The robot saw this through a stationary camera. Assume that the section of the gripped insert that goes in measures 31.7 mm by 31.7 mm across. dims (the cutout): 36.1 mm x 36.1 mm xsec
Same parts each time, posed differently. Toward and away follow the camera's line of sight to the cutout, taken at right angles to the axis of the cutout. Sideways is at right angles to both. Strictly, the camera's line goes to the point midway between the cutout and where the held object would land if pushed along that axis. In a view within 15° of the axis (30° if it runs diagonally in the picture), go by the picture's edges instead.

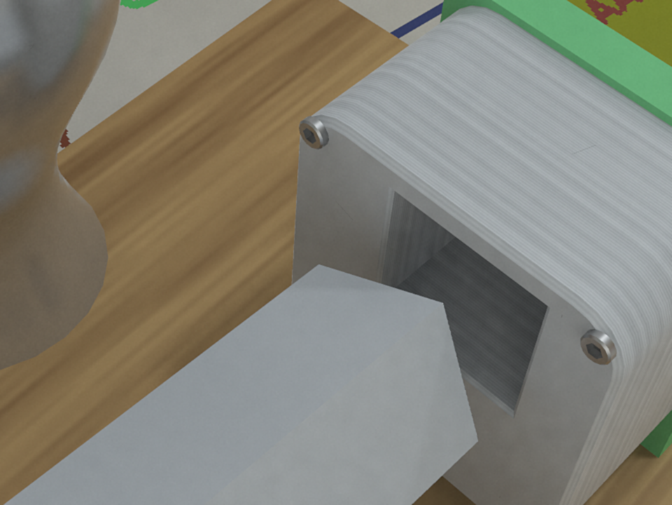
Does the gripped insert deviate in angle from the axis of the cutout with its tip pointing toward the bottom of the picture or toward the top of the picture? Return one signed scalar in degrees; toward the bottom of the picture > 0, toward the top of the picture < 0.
+0.8
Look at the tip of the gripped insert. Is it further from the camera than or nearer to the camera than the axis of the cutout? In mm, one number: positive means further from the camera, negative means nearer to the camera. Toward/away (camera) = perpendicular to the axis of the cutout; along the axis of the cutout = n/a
+6
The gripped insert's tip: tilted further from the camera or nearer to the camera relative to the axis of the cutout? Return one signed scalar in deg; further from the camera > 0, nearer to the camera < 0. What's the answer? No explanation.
+3.5
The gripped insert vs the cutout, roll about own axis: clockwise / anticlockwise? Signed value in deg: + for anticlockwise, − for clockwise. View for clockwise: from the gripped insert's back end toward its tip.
+27.8
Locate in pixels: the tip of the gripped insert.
[400, 349]

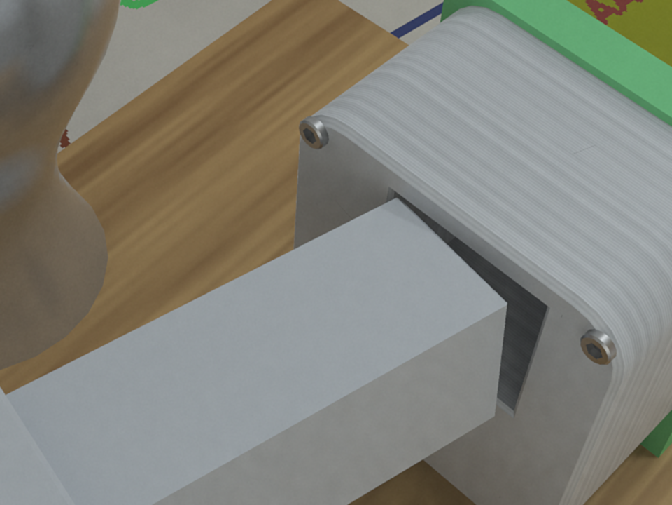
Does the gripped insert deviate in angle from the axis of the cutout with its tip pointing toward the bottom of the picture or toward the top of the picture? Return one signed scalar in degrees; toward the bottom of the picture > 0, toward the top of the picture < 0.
+11.3
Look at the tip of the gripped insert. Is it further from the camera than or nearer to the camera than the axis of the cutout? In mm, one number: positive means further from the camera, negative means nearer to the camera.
-5
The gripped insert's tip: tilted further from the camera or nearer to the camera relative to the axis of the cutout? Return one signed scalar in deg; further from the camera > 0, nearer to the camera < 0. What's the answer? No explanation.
-4.9
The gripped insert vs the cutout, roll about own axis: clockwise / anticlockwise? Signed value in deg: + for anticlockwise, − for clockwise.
+7.4
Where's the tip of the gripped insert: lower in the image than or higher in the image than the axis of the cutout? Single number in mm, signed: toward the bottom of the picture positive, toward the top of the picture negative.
0
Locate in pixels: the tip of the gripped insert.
[449, 306]

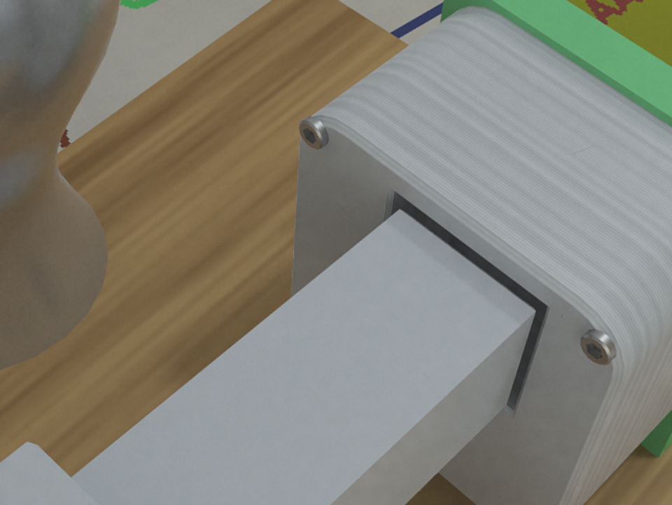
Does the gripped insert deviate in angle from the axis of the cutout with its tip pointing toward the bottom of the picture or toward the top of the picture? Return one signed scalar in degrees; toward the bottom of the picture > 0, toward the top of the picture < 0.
-0.3
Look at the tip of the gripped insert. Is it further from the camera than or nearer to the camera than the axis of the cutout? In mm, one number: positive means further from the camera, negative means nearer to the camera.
-2
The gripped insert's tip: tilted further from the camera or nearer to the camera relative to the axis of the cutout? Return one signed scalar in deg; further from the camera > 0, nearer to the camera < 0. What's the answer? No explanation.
+0.2
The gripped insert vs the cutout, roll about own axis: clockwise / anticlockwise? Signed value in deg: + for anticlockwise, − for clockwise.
0.0
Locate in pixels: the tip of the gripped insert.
[457, 307]

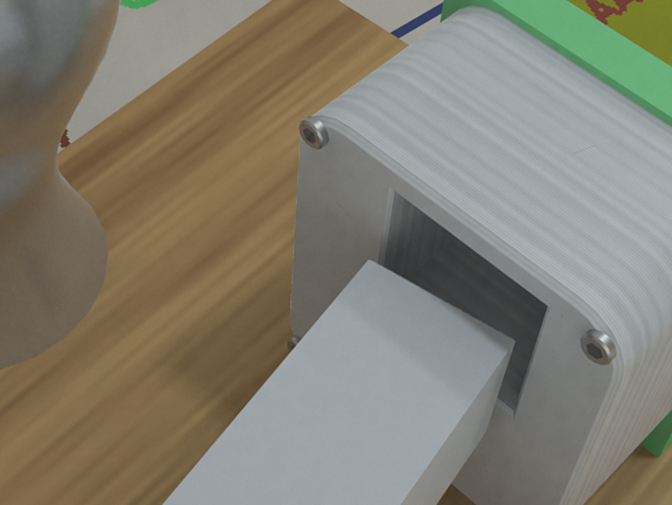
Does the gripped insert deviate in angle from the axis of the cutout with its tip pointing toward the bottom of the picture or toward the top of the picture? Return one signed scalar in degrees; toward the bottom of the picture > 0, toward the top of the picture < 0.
-9.2
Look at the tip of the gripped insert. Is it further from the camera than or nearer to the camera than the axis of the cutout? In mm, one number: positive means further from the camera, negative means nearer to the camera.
+11
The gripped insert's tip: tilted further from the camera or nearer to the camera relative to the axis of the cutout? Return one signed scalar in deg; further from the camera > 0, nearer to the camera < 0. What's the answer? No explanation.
+5.7
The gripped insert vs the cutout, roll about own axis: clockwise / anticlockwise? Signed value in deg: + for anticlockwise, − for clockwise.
0.0
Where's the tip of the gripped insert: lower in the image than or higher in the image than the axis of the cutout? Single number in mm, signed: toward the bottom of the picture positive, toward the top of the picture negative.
+3
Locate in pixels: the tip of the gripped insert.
[430, 345]

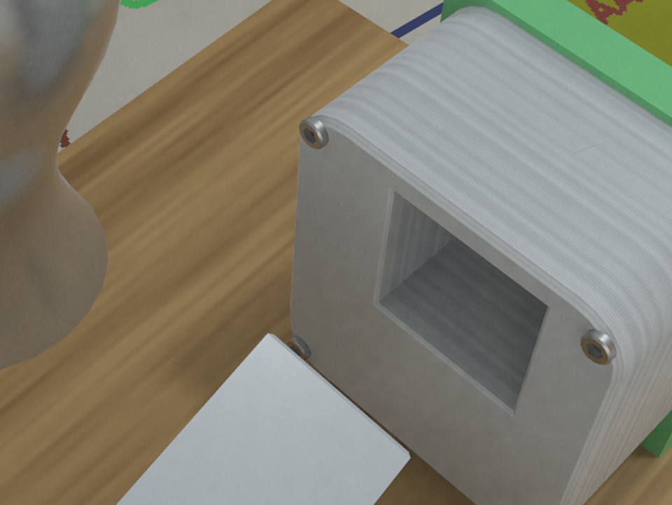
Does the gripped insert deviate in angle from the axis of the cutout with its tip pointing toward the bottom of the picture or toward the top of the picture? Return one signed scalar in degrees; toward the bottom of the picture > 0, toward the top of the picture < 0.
-8.4
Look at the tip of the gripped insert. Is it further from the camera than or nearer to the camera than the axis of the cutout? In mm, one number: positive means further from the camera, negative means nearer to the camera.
+2
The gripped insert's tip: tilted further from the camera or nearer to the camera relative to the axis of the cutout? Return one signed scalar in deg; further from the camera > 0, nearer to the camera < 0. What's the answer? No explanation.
-6.7
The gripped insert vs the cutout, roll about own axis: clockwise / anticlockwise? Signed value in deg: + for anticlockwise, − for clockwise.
-19.8
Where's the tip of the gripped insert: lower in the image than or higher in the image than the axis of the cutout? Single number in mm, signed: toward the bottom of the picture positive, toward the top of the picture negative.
-2
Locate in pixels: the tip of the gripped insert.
[321, 410]

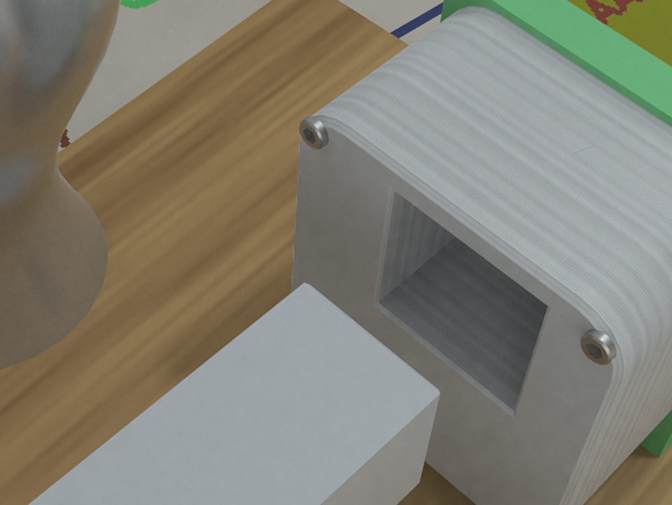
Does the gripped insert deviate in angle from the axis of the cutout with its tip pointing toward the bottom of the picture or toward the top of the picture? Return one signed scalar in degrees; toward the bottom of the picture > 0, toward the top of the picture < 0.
0.0
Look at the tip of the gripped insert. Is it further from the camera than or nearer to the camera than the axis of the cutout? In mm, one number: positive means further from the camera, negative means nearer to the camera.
0
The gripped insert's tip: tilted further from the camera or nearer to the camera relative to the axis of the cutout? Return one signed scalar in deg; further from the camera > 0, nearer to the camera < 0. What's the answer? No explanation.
0.0
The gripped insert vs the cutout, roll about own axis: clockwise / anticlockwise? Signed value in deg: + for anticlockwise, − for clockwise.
0.0
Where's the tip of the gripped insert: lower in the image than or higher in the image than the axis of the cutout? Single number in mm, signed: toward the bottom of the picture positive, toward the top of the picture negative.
0
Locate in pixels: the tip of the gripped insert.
[366, 382]

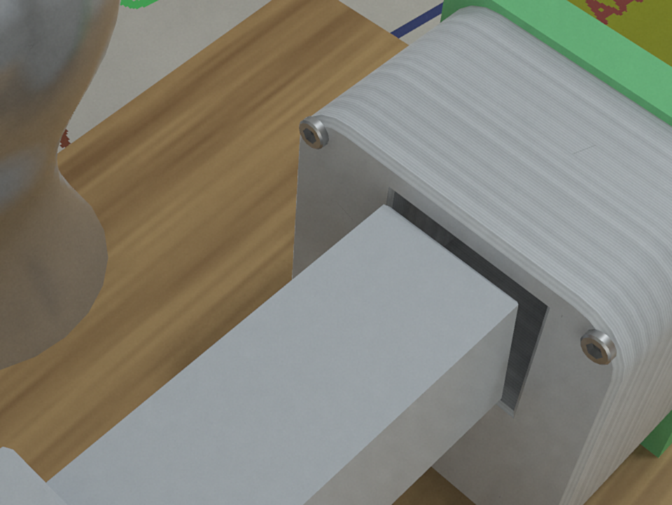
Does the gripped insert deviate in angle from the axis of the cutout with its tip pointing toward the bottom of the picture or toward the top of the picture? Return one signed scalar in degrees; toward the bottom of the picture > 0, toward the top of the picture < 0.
-0.5
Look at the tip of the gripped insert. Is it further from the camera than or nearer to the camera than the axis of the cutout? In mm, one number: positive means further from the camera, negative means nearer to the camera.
-3
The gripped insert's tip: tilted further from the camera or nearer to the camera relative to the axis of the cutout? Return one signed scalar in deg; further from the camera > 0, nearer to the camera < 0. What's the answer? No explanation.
-3.5
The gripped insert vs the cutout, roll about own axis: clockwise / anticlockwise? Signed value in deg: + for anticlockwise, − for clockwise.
+2.2
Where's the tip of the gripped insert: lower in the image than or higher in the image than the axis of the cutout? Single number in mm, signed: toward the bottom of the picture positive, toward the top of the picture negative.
-1
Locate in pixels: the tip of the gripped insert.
[446, 301]
